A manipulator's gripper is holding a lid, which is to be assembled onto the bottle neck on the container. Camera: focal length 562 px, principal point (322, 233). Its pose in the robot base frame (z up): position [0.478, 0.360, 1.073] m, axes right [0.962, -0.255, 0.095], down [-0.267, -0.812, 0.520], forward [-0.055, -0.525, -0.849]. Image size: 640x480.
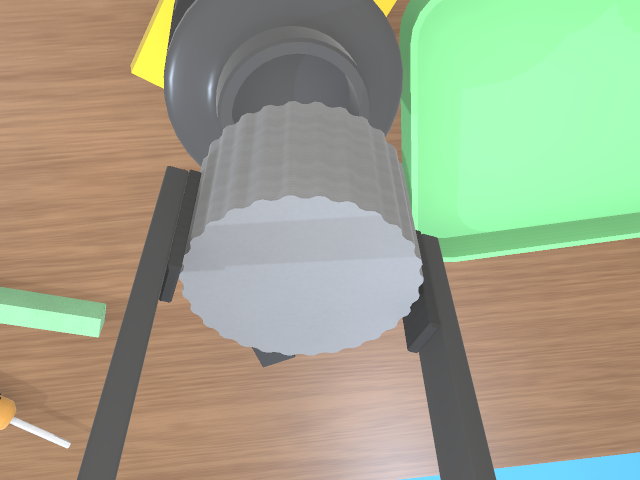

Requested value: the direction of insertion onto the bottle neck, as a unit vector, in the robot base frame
[-0.07, 0.07, -0.99]
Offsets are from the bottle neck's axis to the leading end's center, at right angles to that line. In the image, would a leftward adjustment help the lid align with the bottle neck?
No
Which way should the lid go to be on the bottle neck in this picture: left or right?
right
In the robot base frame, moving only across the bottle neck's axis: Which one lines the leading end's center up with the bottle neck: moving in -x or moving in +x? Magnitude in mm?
+x, 3.9 mm
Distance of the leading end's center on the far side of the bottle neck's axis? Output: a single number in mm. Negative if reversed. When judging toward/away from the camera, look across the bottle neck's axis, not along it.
+4.0
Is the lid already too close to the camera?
No
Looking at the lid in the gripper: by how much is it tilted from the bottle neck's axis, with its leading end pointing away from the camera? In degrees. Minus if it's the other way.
-7.0
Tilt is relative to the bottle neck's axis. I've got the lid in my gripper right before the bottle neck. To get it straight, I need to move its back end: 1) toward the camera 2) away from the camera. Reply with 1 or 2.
1
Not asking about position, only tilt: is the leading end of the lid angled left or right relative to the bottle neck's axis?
Right
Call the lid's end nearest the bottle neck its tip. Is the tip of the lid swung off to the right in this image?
Yes.
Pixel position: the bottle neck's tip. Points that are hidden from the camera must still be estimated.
(296, 118)
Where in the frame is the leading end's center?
(302, 190)
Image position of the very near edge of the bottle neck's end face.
(273, 46)
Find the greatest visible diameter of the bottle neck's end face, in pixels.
150 px
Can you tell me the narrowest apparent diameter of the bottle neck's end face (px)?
140 px
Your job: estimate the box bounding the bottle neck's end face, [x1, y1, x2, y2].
[220, 42, 369, 183]
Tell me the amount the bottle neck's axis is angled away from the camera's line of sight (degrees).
24.1°
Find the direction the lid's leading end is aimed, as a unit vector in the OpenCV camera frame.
[-0.02, -0.70, 0.72]
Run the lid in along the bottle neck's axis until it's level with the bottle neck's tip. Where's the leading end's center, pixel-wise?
(286, 137)
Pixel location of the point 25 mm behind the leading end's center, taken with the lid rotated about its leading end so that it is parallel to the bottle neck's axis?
(324, 260)
